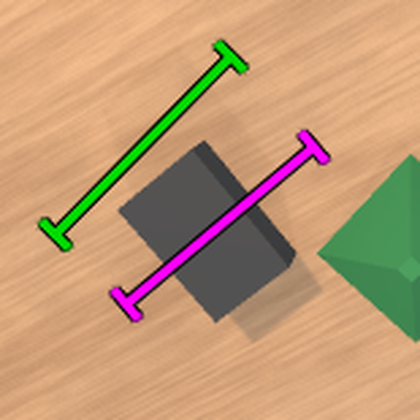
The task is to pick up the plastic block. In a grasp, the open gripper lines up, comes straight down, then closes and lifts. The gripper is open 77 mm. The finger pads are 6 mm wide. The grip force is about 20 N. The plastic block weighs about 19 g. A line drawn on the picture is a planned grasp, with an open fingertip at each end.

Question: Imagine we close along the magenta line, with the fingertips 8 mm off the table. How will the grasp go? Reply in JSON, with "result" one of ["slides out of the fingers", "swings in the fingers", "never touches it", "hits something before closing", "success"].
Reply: {"result": "success"}
